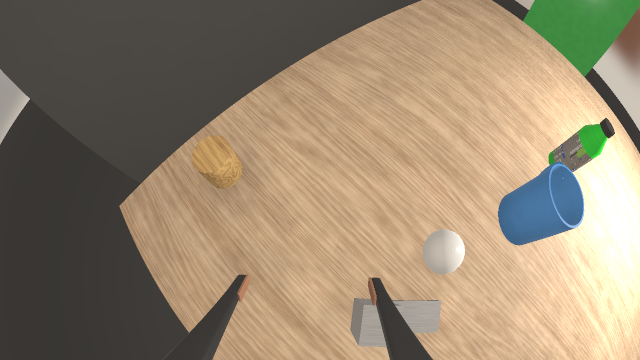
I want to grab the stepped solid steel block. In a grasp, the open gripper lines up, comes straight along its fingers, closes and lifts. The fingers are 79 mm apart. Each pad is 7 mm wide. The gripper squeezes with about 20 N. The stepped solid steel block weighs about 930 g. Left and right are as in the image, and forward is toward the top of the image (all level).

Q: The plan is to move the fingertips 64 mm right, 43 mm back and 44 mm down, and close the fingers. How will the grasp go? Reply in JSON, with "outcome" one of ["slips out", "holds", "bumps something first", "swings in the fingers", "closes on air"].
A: {"outcome": "closes on air"}

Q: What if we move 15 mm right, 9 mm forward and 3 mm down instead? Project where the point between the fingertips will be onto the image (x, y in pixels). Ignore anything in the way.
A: [330, 269]

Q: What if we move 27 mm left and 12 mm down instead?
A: [271, 280]

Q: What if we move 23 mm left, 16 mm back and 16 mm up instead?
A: [268, 306]

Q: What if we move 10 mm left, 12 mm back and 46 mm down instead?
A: [298, 294]

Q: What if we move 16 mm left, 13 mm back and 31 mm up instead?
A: [273, 304]

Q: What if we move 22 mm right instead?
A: [341, 281]
